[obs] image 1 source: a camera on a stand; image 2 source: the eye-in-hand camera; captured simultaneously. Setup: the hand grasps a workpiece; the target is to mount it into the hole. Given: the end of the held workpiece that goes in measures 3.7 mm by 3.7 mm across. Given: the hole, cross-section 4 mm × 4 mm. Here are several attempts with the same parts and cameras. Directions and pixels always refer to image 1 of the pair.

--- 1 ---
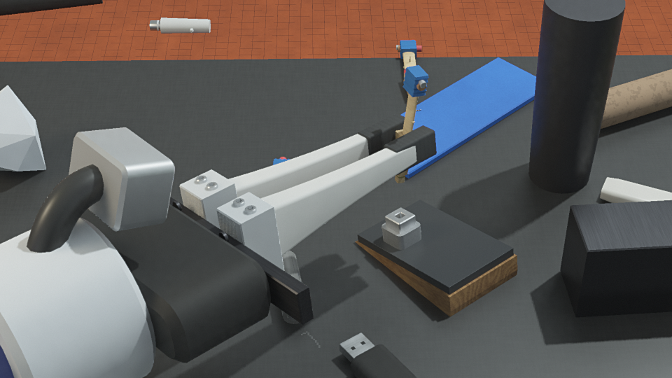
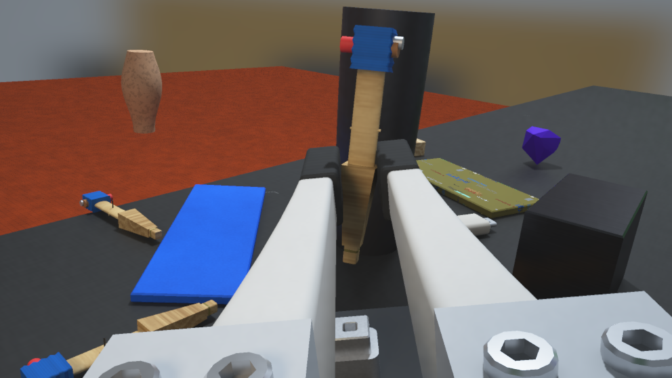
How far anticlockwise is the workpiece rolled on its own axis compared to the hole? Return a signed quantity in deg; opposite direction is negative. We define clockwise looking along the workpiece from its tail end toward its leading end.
-14

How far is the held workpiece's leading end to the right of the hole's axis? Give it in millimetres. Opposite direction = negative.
1.3

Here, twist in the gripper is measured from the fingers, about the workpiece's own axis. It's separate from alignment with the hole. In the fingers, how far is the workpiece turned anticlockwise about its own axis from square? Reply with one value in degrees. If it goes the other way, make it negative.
-14

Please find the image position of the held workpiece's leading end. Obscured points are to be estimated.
[399, 180]

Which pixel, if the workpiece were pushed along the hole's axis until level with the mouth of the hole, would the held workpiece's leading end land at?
[402, 217]

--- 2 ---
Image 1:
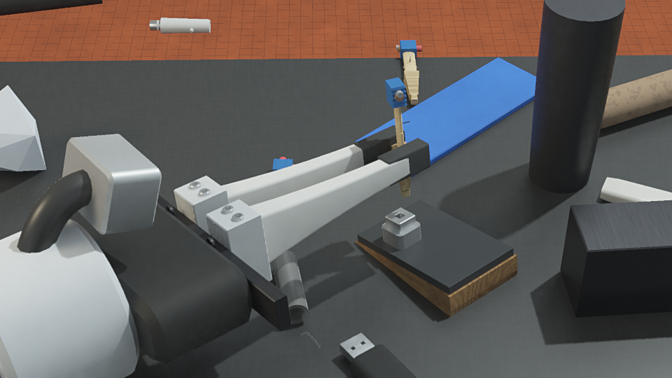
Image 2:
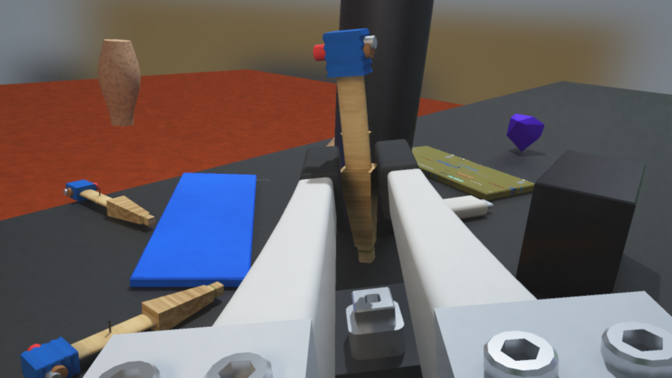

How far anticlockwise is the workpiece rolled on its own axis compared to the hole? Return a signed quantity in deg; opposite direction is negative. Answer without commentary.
-23

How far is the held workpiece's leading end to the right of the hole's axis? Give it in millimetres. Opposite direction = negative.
3.5

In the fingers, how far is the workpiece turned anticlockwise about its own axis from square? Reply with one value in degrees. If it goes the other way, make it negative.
-20

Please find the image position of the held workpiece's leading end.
[405, 194]

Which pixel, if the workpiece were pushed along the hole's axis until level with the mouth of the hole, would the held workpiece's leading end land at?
[407, 211]

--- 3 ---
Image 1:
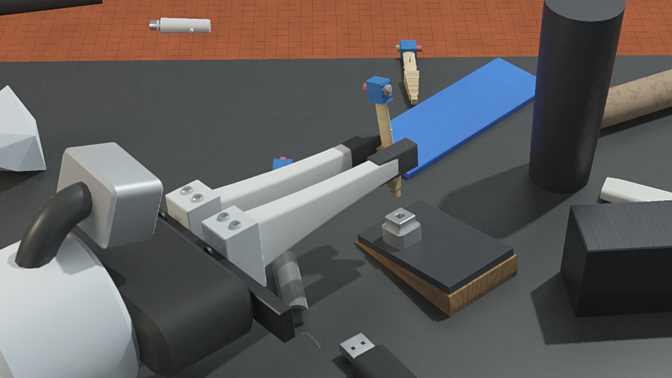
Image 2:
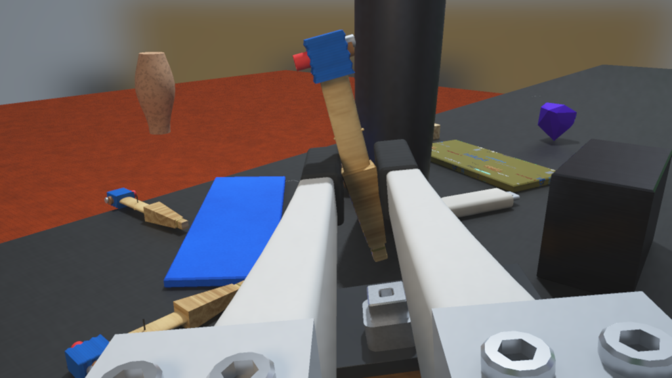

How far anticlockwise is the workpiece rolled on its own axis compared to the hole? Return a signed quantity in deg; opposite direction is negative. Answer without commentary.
8

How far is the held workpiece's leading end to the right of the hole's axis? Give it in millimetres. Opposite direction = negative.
-0.9

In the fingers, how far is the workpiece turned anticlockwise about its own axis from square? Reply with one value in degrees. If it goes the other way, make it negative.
8

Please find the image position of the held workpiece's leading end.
[396, 195]

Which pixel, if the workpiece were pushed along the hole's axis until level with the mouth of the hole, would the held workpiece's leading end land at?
[398, 216]

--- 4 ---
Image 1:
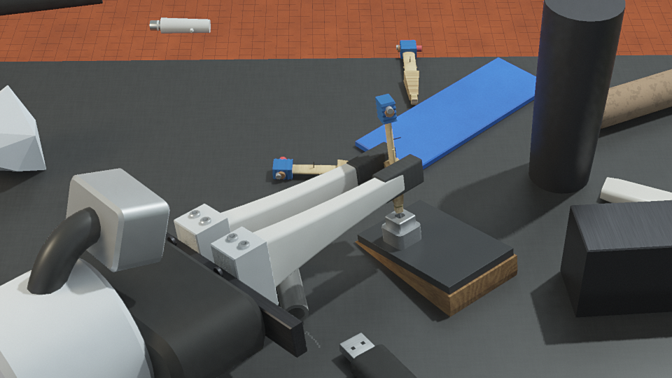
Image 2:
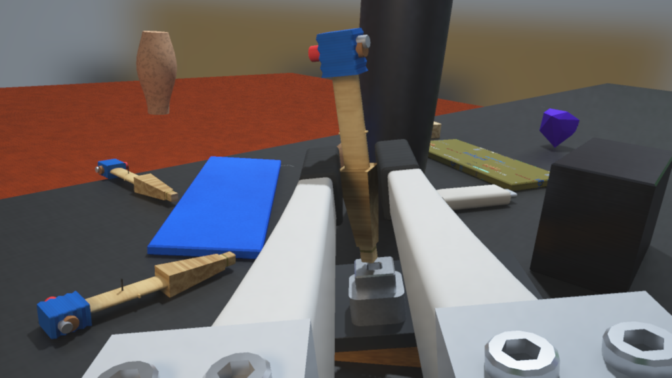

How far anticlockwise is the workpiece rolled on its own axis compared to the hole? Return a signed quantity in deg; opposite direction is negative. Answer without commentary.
-23

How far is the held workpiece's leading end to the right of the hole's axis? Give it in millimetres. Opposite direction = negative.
-0.3

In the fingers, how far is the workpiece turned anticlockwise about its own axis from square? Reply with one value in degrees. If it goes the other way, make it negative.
-24

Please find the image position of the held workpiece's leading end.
[398, 211]

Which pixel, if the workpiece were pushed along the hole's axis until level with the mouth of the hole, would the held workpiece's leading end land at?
[399, 214]

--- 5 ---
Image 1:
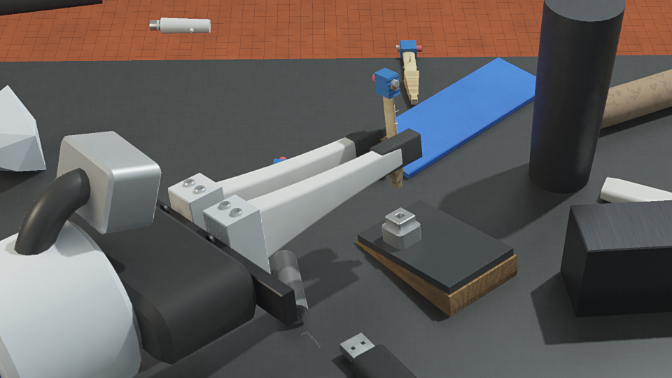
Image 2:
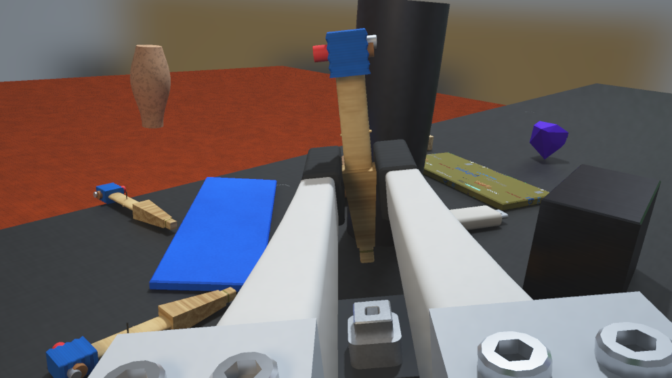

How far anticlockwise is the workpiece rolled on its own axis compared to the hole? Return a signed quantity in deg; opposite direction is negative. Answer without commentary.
0

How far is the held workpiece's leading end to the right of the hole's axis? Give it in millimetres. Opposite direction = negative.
0.0

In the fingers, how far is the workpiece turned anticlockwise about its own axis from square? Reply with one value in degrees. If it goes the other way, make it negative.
0

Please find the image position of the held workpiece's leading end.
[397, 186]

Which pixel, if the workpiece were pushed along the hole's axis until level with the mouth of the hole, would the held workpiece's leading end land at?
[400, 215]
